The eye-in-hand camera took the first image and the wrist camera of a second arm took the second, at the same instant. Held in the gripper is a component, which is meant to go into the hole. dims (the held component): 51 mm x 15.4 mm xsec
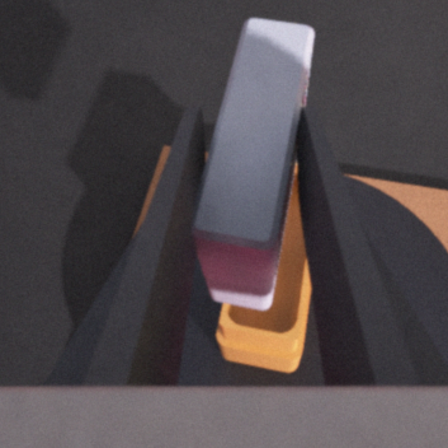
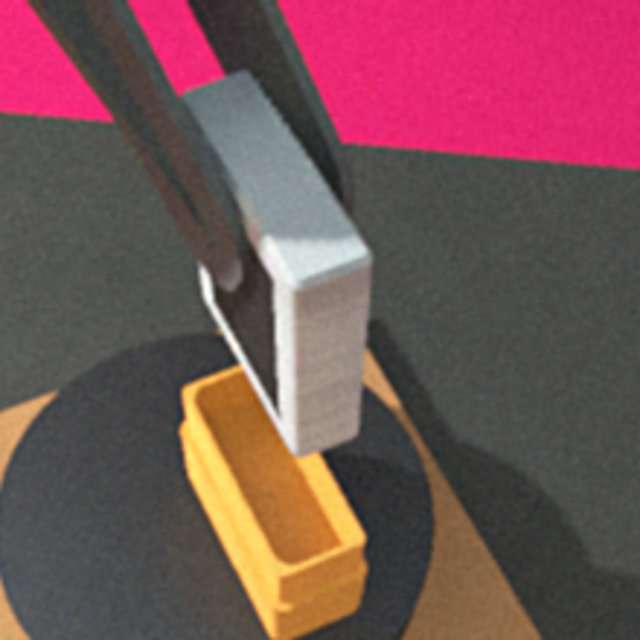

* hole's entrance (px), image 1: [275, 239]
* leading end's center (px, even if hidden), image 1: [258, 211]
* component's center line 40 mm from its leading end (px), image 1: [258, 135]
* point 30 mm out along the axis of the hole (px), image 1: [277, 195]
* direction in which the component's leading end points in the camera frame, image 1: [0.01, 0.50, 0.86]
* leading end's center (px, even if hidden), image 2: [278, 364]
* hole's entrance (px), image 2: [271, 462]
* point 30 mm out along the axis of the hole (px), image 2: [270, 385]
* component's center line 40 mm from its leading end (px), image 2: [271, 206]
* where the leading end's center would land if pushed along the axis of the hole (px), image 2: [278, 440]
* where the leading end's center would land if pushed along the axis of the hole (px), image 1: [258, 251]
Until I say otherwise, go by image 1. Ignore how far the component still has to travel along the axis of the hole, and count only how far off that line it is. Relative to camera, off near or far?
Near
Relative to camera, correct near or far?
Far
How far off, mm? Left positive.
5.1 mm
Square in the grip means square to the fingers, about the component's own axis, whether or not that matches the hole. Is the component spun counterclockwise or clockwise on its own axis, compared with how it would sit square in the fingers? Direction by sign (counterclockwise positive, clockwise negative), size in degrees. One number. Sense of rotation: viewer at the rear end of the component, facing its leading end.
-11
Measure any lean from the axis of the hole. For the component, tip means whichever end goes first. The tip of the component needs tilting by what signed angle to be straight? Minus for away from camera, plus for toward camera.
+3°
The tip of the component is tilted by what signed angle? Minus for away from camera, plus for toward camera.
-3°
